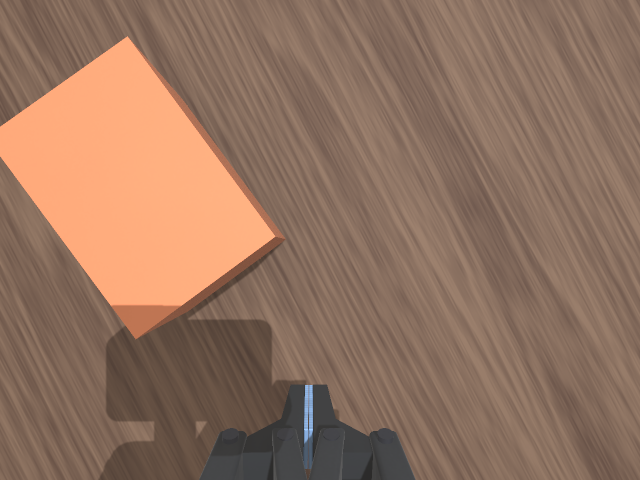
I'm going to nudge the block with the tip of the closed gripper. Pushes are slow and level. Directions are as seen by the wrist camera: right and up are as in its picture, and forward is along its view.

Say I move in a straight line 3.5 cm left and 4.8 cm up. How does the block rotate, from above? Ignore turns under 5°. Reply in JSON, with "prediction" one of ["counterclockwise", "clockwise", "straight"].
{"prediction": "straight"}

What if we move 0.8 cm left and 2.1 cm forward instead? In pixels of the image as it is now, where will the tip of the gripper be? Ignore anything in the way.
(289, 380)
